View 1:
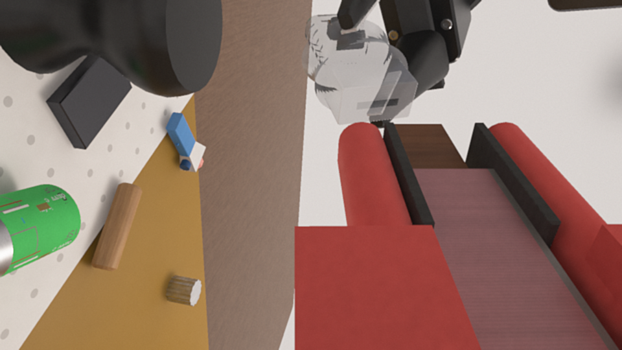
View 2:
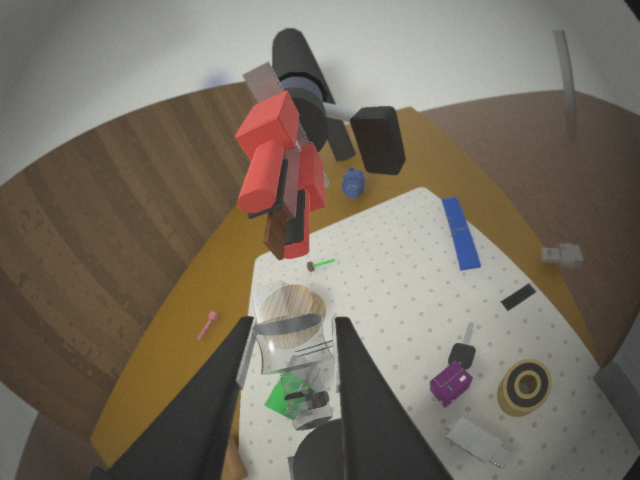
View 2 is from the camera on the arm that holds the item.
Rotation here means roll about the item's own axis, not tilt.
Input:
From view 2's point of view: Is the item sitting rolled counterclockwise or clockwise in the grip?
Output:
counterclockwise
